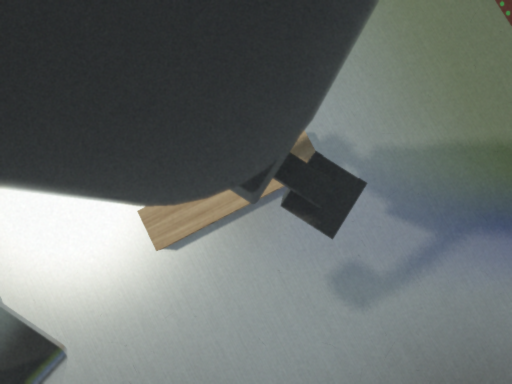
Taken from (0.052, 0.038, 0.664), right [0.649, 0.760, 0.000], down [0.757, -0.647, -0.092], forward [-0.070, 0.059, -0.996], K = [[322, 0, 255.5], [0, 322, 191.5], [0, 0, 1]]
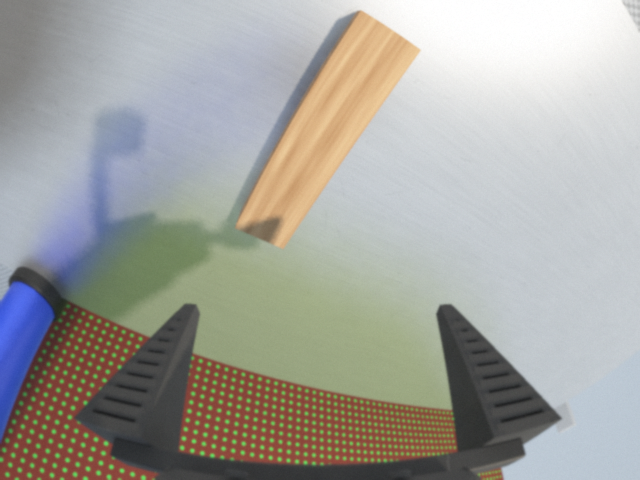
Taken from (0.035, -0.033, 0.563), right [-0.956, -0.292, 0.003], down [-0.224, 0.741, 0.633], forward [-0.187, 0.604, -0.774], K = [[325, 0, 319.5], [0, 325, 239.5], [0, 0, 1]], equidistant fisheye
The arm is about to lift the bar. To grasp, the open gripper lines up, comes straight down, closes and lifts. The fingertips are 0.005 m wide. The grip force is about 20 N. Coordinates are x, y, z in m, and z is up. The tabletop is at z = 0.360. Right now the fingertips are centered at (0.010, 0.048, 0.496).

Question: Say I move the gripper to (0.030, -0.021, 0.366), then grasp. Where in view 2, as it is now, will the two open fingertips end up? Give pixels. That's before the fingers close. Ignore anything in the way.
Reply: (249, 41) and (392, 42)

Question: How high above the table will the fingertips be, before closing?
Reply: 0.006 m

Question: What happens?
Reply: A finger hits the bar on the way in.

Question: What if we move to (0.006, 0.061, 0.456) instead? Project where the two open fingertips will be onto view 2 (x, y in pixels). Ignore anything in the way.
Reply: (228, 258) and (409, 258)

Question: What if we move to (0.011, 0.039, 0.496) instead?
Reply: (195, 291) and (449, 292)

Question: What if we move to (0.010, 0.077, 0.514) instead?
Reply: (188, 387) and (407, 391)

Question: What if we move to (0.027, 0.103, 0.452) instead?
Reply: (187, 297) and (336, 301)

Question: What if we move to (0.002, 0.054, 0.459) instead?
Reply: (239, 254) and (426, 254)

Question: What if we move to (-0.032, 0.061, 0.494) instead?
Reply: (307, 346) and (498, 335)

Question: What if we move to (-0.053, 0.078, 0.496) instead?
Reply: (341, 374) and (506, 360)

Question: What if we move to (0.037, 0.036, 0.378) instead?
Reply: (215, 131) and (351, 128)
